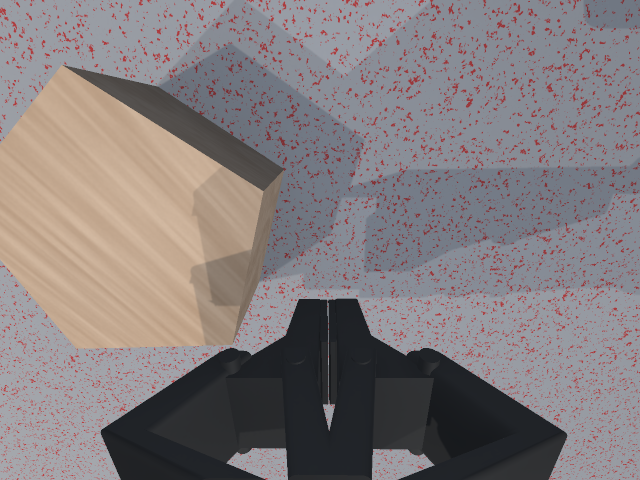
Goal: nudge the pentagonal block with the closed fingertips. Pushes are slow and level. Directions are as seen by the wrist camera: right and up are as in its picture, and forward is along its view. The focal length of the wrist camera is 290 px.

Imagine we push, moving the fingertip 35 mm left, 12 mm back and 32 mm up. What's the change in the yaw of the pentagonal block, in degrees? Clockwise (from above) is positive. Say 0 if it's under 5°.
-16
